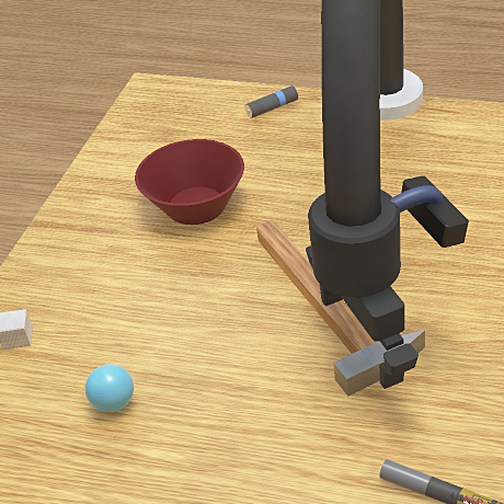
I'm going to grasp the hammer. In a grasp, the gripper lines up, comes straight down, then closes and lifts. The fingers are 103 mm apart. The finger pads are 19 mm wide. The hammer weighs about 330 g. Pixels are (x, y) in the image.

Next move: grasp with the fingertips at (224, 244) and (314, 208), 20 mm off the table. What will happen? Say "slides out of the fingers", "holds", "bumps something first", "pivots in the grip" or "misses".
misses
